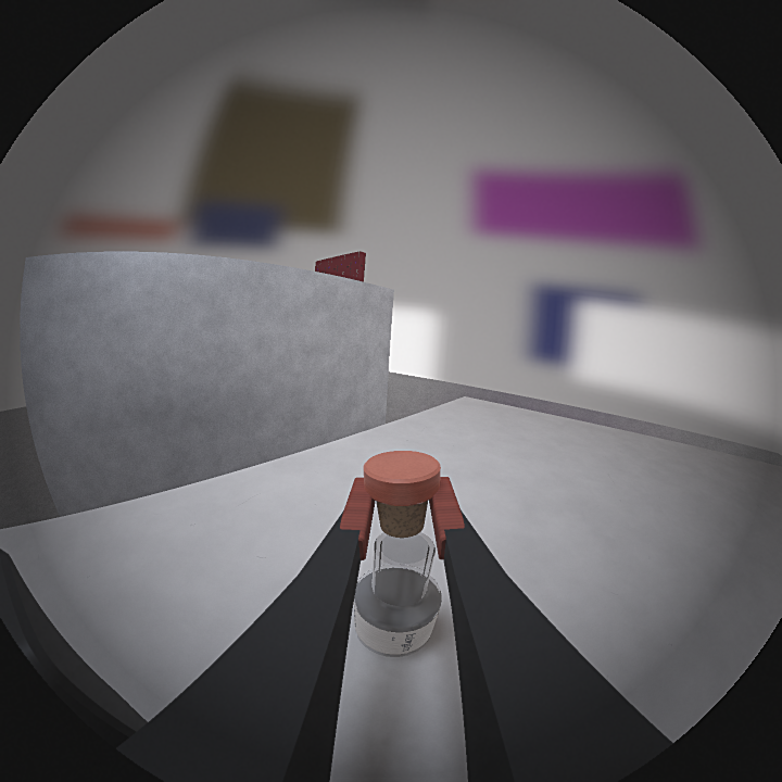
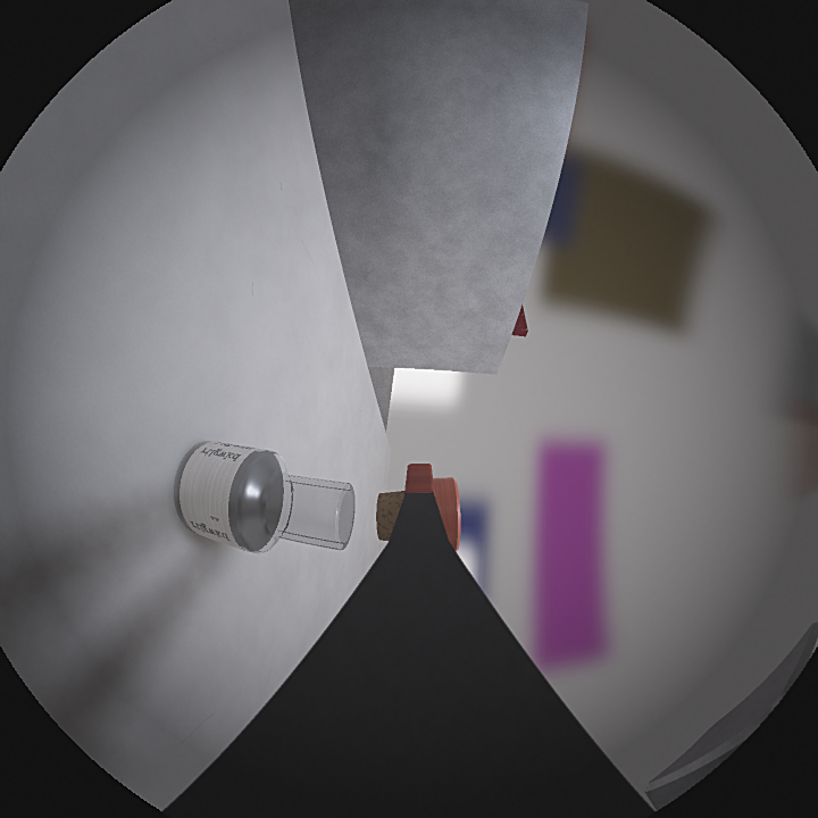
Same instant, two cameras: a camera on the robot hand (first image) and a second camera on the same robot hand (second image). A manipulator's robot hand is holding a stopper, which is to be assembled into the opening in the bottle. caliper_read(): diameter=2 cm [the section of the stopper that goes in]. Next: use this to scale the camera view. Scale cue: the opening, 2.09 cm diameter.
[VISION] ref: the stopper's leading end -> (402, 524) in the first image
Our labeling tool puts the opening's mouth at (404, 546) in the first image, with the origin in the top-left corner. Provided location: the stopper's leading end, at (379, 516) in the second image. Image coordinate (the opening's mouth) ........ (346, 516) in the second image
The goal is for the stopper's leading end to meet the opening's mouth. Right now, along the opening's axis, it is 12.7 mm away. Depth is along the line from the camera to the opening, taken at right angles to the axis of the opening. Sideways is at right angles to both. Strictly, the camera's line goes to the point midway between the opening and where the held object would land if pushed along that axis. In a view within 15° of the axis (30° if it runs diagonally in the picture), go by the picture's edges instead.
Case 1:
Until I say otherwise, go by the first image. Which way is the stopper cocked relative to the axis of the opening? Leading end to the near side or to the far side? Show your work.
Leading end at (402, 524)
20 mm back along its center line: (402, 481)
If it were straight, that would be at (406, 482)
The difference has a component of 1.2 px to the far side
At about 1.34 px/mm, that's 1.2 / 1.34 = 0.9 mm
Its tail end leans asin(0.9 / 20) = 3° that way, so its leading end points to the near side
Answer: near side

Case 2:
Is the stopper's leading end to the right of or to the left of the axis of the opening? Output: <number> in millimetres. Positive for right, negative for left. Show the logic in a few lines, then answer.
Leading end at (402, 524), opening at (404, 546)
Gap along the axis ≈ 12.7 mm
Pushed straight in, it lands at (399, 547)
Its miss has a component of 5.3 px left
Scale that way ≈ 2.37 px/mm
Offset = 5.3 / 2.37 = 2.2 mm
Answer: -2.2

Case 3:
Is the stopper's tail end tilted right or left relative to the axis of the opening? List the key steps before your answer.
Leading end at (402, 524)
20 mm back along its center line: (402, 481)
If it were straight, that would be at (406, 482)
The difference has a component of 5.0 px left
At about 2.72 px/mm, that's 5.0 / 2.72 = 1.8 mm
Its tail end leans asin(1.8 / 20) = 5° that way, so its leading end points right
Answer: left
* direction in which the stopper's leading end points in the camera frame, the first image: [0.02, 0.99, 0.15]
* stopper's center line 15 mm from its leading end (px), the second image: (421, 516)
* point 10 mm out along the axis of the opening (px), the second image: (372, 520)
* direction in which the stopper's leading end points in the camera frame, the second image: [-1.00, 0.03, 0.04]
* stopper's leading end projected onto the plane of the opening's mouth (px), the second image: (346, 512)

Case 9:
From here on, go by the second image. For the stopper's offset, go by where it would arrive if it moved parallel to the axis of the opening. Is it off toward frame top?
Yes

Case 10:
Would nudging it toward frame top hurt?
Yes

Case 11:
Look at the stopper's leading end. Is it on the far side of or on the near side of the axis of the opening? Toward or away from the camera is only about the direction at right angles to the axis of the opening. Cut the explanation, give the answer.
near side

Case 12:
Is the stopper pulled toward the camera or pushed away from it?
pulled
